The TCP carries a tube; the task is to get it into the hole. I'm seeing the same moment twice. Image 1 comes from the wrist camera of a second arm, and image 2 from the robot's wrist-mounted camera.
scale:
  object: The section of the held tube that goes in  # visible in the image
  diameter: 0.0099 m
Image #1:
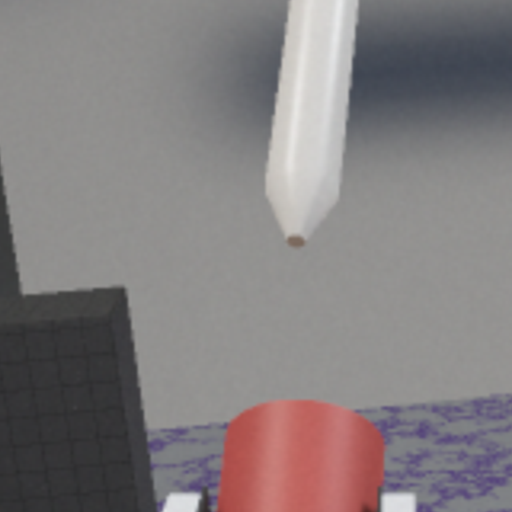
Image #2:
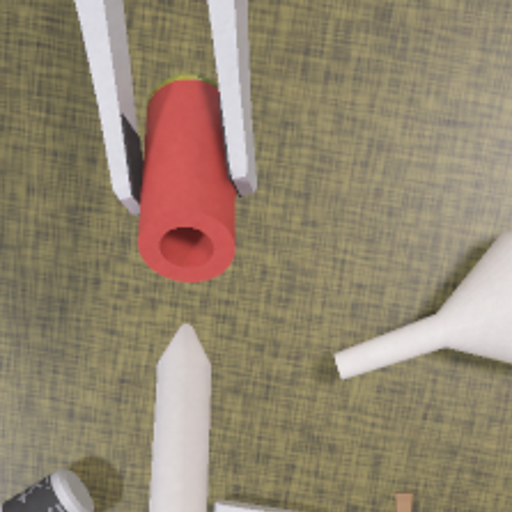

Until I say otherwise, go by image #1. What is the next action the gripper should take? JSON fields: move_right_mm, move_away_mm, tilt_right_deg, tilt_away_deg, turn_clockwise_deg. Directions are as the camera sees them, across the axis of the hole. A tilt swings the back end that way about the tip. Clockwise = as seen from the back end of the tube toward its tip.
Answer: {"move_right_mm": 3.6, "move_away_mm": 6.3, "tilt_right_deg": -1, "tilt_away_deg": -1, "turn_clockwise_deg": 0}
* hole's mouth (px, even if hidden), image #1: [305, 444]
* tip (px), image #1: [295, 241]
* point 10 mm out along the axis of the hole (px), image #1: [311, 378]
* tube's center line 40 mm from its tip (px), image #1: [320, 31]
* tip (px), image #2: [186, 328]
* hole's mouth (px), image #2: [186, 247]
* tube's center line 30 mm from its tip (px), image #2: [180, 466]
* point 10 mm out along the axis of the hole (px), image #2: [185, 285]
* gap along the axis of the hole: 27 mm
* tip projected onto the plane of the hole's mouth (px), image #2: [190, 221]
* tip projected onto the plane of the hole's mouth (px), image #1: [278, 413]
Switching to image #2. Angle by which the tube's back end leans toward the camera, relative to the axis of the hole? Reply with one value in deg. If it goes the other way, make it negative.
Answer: -1
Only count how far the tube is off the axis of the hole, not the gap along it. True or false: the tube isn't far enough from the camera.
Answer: True
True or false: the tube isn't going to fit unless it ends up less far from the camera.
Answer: False
